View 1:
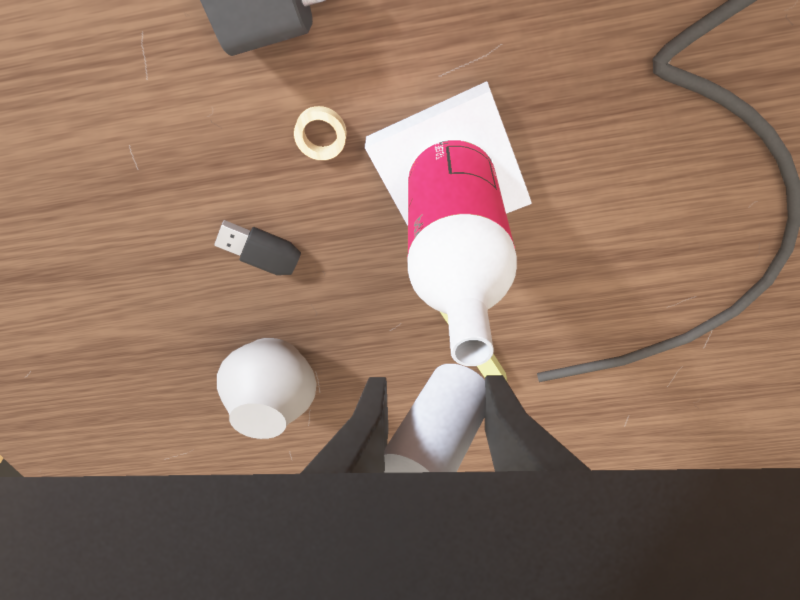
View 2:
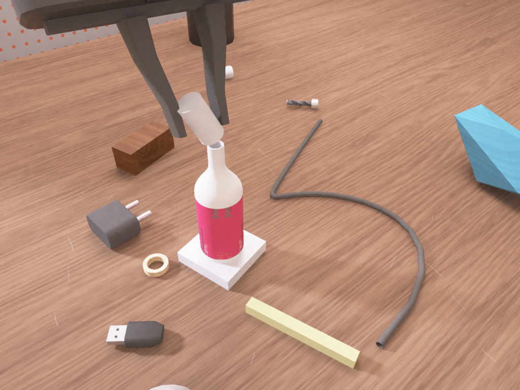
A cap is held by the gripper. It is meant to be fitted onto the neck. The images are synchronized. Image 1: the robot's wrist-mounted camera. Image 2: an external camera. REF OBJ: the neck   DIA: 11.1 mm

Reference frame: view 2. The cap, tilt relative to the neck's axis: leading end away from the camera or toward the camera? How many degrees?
away, 12 degrees
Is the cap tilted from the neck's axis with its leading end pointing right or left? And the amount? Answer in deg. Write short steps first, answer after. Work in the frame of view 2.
Leading end at (212, 135)
20 mm back along its center line: (196, 113)
If it were straight, that would be at (210, 106)
The difference has a component of 14.1 px left
At about 1.7 px/mm, that's 14.1 / 1.7 = 8.3 mm
Its tail end leans asin(8.3 / 20) = 25° that way, so its leading end points right
So: right, 25 degrees
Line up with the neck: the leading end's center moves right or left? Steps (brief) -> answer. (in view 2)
Leading end at (212, 135), neck at (215, 144)
Gap along the axis ≈ 9.7 mm
Pushed straight on, it lands at (213, 148)
Its miss has a component of 2.5 px left
Scale that way ≈ 1.56 px/mm
Offset = 2.5 / 1.56 = 1.6 mm
So: right
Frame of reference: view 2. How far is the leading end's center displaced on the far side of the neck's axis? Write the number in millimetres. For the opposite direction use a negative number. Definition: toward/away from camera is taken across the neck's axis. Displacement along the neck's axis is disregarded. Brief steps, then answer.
View 2: leading end at (212, 135), neck at (215, 144)
View 1: leading end at (462, 387), neck at (472, 352)
Let g be the gap along the axis, d the offset away from view 2's camera, and s the offset to the right in view 2
s ≈ -1.6 mm
In view 2 it looks 5.8 mm out along the axis: 0.83 g + 0.55 d = 5.8
In view 1 it looks 8.7 mm out along the axis: 0.71 g - 0.59 d + 0.38 s = 8.7
Solving: g = 9.7 mm, d = -4.1 mm
So: -4.1
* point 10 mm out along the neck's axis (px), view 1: (475, 380)
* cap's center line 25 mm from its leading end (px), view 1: (419, 463)
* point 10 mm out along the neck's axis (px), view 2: (214, 131)
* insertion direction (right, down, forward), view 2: [-0.01, 0.76, 0.65]
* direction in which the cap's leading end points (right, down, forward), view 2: [0.38, 0.53, 0.76]
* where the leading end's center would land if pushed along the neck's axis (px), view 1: (459, 360)
